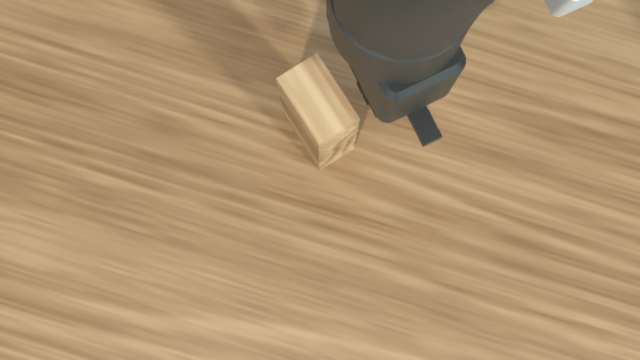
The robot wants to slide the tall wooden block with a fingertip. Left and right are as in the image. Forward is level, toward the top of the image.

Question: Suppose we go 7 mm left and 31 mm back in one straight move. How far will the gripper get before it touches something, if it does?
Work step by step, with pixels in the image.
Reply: Path of the gripper's tip: (378, 86) to (366, 139)
Height above the table: 59 mm to 59 mm
After 16 mm, a finger hits the tall wooden block at (358, 124).
Answer: About 16 mm
